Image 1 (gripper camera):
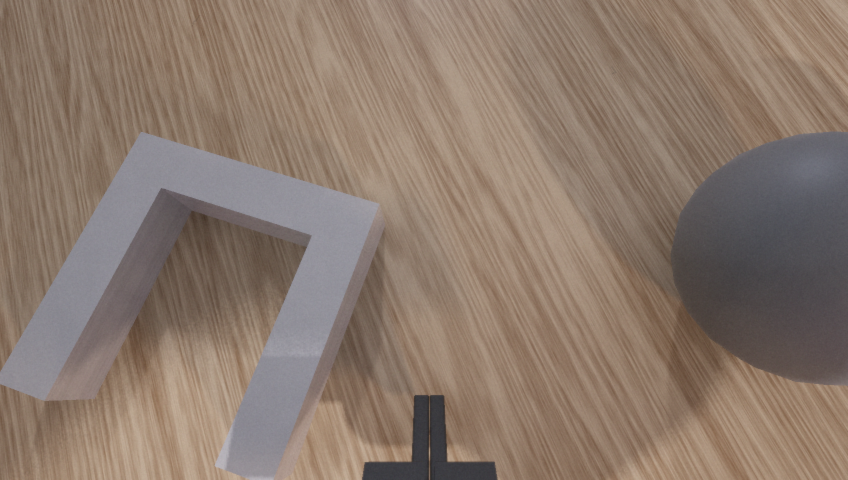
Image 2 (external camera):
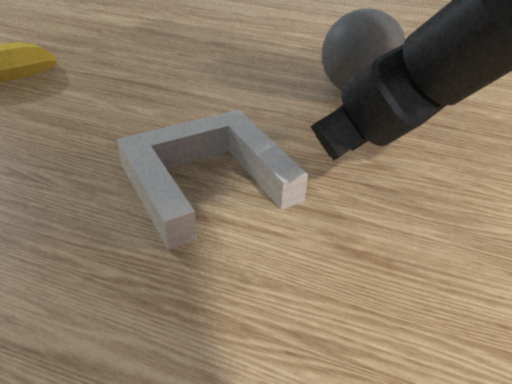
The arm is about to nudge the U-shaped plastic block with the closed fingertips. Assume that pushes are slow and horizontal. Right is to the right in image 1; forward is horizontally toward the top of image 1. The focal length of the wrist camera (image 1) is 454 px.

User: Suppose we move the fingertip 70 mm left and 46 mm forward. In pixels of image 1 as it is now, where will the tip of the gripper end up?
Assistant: [226, 274]

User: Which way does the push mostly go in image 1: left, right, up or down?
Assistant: left

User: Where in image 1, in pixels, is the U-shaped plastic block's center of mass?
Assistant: [224, 270]

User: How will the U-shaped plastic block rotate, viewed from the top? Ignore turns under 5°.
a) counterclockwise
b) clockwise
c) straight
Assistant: c

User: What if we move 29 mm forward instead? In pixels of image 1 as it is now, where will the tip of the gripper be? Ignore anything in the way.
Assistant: [429, 324]

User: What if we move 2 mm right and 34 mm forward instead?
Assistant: [435, 310]
